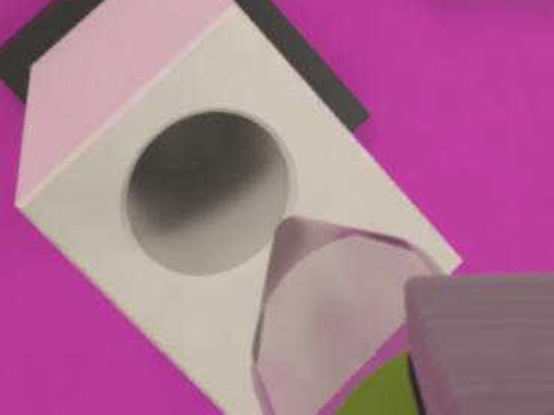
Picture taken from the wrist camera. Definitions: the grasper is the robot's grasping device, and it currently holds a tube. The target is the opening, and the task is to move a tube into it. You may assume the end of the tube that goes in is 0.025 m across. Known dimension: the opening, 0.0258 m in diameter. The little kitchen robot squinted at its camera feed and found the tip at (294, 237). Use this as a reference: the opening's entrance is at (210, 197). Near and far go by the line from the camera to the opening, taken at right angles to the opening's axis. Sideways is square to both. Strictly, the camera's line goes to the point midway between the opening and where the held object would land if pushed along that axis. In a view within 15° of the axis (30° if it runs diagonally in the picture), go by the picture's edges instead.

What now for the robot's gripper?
Move the tube 8.5 mm left and 3.9 mm closer to the camera. Then push it straight in.
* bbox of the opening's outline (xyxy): [126, 114, 291, 279]
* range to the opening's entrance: 13.2 cm
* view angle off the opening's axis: 29°
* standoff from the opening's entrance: 13.2 mm
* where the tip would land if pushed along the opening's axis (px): (269, 191)
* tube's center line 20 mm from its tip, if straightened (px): (345, 332)
